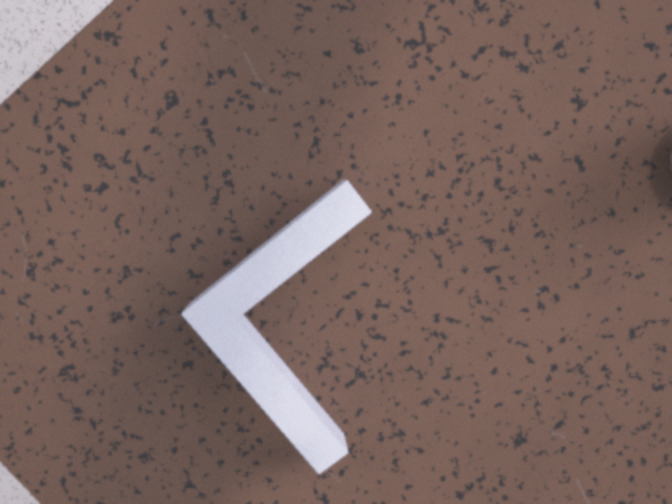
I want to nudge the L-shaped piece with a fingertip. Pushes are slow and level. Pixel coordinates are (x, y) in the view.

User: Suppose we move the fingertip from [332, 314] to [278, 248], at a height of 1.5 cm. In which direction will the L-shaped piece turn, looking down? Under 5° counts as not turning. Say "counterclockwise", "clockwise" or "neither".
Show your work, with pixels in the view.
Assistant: In the view, it goes mostly up.
The center of mass is at [276, 323].
The push's line passes right of the center of mass.
Pushing up, right of the center of mass, turns it counterclockwise.
Answer: counterclockwise
